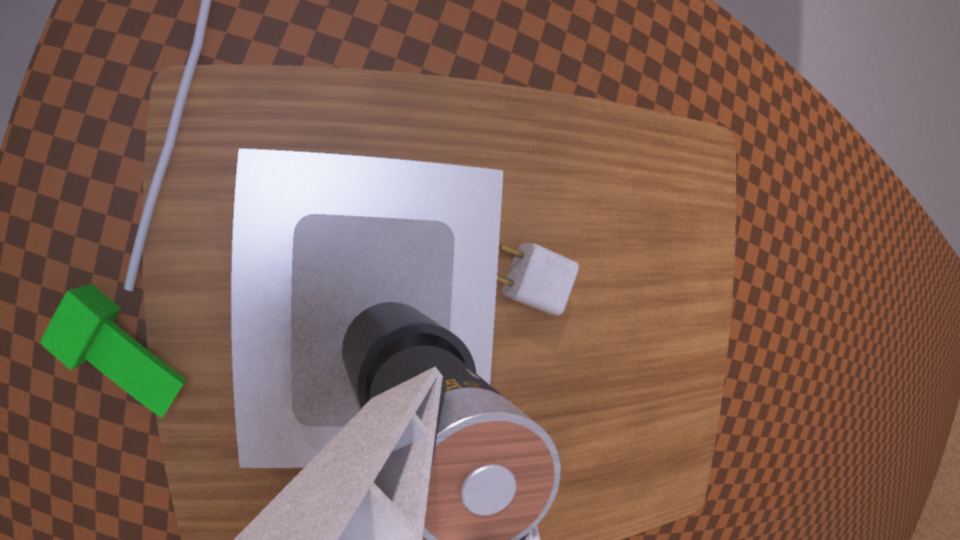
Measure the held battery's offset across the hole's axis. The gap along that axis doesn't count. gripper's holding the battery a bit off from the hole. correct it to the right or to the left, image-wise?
to the right

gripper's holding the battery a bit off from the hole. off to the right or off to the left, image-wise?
to the left

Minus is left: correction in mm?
1 mm

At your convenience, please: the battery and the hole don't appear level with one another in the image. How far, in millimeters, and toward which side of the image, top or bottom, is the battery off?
Toward the bottom, 1 mm

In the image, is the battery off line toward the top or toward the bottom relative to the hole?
Toward the bottom

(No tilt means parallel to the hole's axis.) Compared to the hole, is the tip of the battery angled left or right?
Right.

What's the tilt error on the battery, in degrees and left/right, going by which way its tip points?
2.2° right

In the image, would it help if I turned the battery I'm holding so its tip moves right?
No
